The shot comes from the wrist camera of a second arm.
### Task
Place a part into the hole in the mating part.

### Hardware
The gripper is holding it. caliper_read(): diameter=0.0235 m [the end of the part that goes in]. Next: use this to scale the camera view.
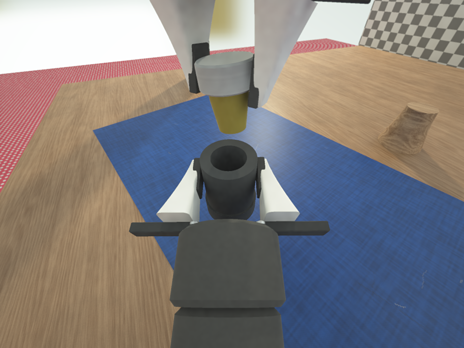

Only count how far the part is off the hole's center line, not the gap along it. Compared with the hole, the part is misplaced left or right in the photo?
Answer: Right

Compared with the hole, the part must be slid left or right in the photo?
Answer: Left

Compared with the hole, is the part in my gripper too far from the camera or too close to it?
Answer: It's too far from the camera.

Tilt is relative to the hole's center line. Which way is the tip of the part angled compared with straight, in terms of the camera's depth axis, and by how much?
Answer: Toward the camera, 7.9°

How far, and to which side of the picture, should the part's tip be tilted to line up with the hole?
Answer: 4.4° to the left
